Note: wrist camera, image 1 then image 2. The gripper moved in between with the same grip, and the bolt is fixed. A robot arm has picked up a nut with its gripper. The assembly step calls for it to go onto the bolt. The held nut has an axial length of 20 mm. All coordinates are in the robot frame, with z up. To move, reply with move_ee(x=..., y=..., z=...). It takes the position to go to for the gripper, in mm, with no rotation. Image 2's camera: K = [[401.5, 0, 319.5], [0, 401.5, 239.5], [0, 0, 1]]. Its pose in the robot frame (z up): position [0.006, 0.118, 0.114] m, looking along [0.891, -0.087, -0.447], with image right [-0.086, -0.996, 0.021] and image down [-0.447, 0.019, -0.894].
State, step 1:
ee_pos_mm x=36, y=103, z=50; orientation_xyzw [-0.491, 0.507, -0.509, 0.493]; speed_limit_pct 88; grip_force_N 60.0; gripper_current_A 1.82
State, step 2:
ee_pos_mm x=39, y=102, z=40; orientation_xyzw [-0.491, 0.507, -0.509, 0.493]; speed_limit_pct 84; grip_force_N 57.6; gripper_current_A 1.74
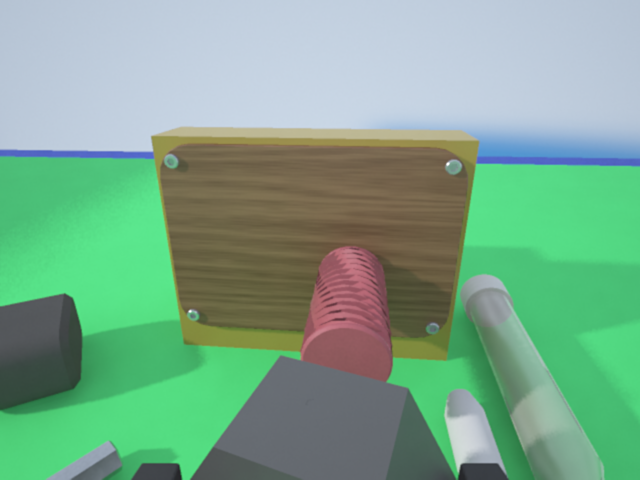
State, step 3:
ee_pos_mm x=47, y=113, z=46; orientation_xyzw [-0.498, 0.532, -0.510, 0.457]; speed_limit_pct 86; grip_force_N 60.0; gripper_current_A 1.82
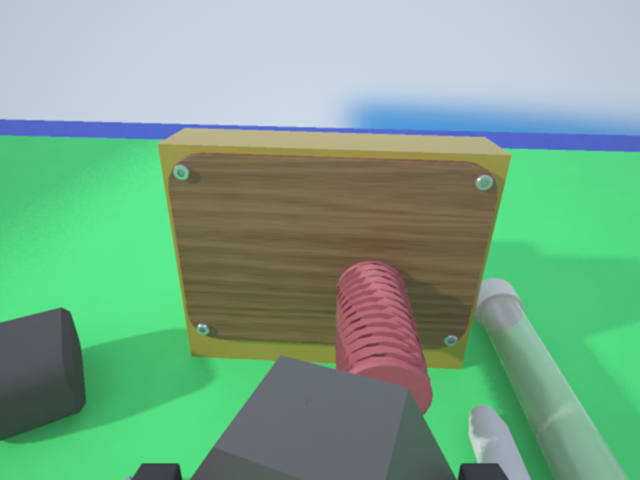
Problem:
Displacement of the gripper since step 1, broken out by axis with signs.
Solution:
x=11, y=10, z=-4
